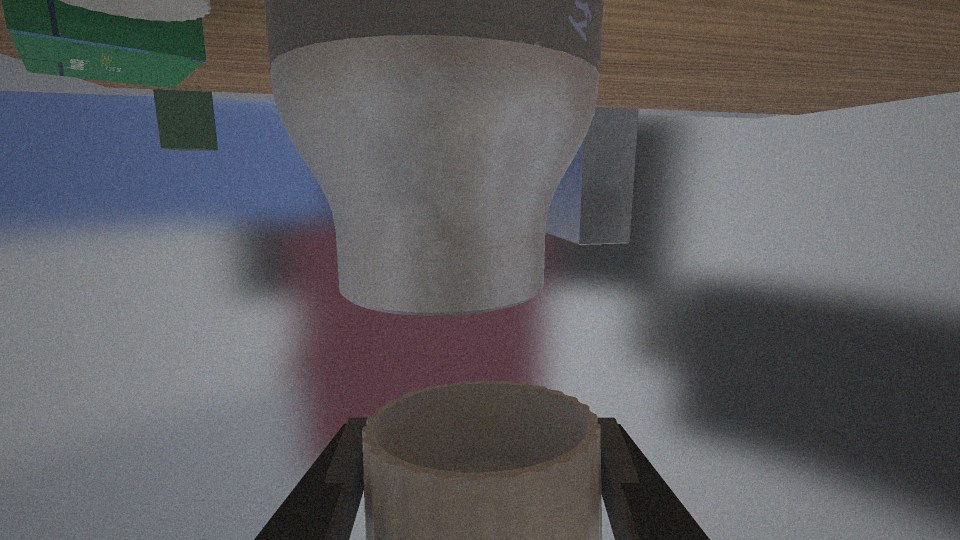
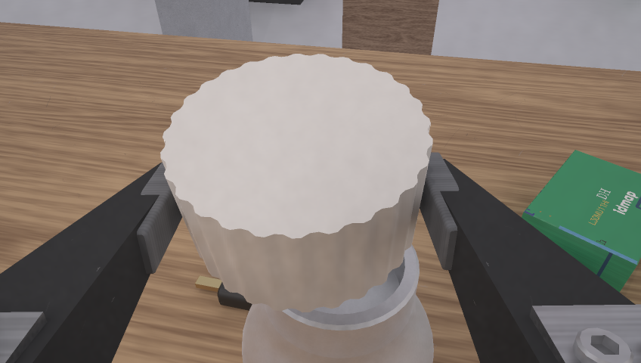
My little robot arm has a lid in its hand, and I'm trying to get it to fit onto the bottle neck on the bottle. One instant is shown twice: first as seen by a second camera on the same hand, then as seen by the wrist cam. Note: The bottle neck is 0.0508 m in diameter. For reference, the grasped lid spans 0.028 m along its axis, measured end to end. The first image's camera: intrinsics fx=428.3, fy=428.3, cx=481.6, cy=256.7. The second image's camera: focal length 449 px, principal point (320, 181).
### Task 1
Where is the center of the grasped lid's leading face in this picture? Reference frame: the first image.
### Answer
(481, 416)
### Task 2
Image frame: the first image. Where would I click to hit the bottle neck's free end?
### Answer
(443, 285)
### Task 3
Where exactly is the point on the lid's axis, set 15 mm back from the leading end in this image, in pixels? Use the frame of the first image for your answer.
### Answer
(482, 477)
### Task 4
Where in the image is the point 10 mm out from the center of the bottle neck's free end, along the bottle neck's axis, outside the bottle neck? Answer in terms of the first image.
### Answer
(444, 322)
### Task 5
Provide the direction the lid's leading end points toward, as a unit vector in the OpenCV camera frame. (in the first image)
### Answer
[-0.02, -1.00, -0.03]
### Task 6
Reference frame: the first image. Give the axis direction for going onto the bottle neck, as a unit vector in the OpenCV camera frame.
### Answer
[0.00, -0.98, -0.19]
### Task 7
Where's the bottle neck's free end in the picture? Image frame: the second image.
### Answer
(338, 258)
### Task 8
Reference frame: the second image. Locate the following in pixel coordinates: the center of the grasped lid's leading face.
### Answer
(304, 209)
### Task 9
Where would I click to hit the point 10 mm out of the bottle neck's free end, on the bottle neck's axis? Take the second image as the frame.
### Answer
(339, 236)
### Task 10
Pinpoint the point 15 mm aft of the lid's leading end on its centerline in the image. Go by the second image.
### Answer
(300, 169)
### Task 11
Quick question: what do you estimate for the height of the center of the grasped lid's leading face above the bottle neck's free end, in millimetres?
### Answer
30.7
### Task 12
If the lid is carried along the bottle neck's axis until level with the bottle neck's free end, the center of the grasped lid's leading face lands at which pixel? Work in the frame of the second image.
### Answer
(307, 285)
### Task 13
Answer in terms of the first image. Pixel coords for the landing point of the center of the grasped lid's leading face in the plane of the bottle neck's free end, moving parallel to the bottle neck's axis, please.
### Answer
(481, 296)
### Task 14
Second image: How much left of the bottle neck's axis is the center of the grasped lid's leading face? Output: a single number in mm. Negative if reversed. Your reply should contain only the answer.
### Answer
9.7
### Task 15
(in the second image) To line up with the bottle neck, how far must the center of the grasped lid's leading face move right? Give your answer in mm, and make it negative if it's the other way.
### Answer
9.7
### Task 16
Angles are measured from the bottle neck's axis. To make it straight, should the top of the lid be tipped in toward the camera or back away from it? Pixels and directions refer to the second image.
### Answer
It should be tipped 9 degrees back away from the camera.
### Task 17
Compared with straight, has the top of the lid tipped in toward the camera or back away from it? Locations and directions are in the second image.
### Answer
It has tipped 9 degrees in toward the camera.
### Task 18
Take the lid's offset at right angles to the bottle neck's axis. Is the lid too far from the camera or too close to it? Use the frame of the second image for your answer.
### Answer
Too close to the camera, by 10.5 mm.
